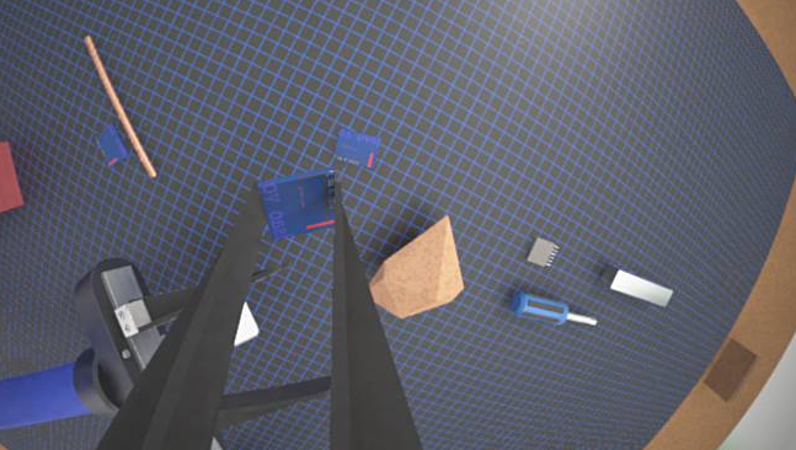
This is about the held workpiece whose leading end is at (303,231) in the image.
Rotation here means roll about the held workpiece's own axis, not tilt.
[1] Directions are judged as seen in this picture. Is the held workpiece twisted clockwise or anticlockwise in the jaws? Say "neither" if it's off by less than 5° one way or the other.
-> anticlockwise
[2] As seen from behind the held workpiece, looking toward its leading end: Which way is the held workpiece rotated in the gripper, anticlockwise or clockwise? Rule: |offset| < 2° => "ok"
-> anticlockwise
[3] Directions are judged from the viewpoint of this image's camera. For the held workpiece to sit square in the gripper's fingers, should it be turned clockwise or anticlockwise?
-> clockwise
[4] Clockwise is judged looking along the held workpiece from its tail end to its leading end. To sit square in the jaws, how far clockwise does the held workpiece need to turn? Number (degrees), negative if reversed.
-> 16.1
